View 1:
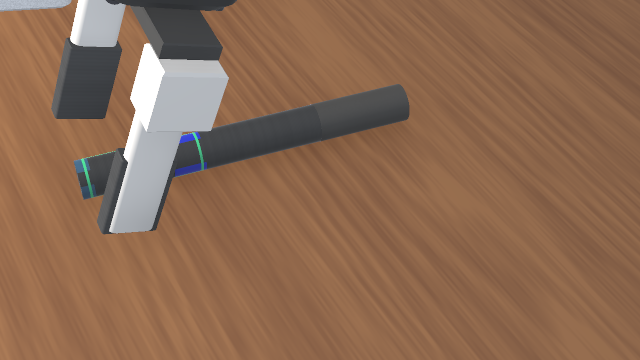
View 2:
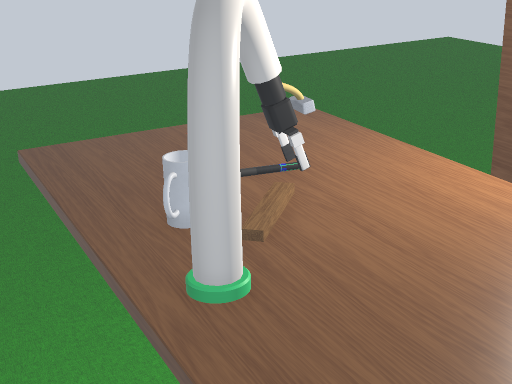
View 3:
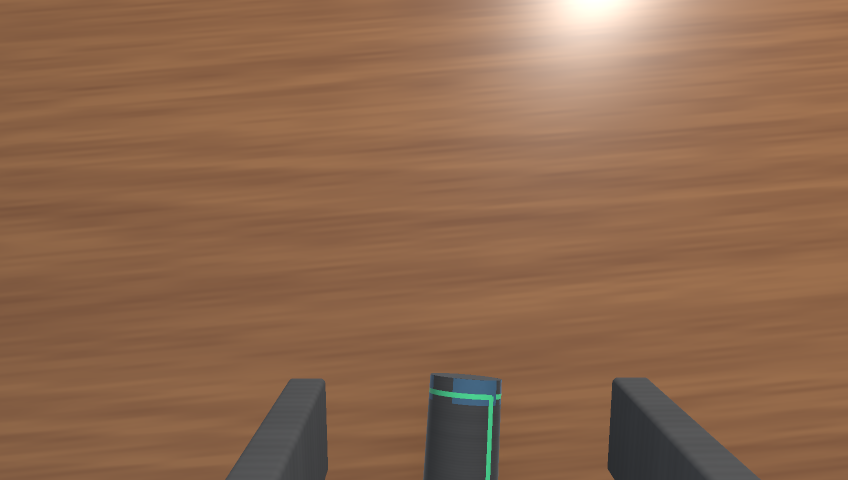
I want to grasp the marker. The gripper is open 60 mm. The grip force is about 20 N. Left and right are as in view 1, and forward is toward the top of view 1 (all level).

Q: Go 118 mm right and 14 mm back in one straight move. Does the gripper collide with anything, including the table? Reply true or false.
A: true
